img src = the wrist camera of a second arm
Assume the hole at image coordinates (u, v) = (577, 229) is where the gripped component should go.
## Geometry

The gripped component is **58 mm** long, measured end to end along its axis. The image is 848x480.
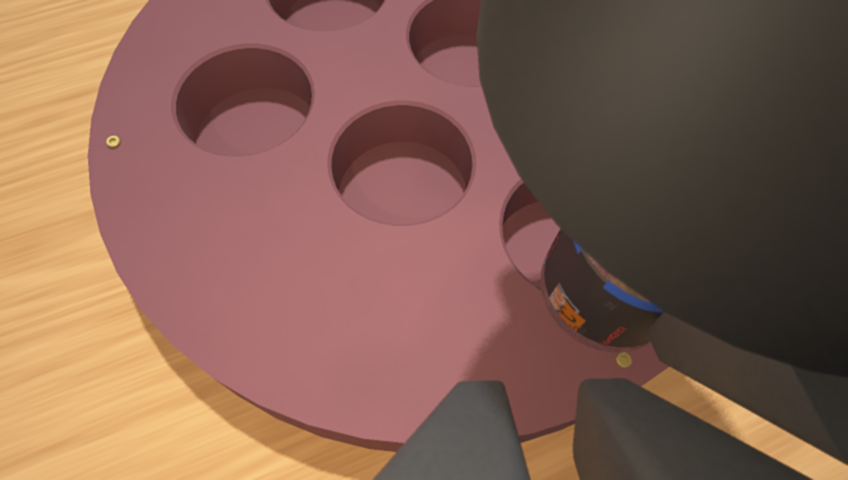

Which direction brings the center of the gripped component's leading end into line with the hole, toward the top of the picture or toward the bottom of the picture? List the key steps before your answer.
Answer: Bottom at (605, 288), hole at (577, 229)
Gap along the axis ≈ 11.7 mm
Pushed straight in, it lands at (592, 304)
Its miss has a component of 75.3 px toward the bottom of the picture
Scale that way ≈ 3.35 px/mm
Offset = 75.3 / 3.35 = 22.5 mm
Answer: Up
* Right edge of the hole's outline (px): (651, 229)
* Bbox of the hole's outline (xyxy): [502, 166, 651, 299]
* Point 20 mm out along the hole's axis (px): (597, 193)
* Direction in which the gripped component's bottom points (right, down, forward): [-0.02, 0.41, 0.91]
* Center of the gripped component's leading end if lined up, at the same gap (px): (588, 209)
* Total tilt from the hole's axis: 1 degree
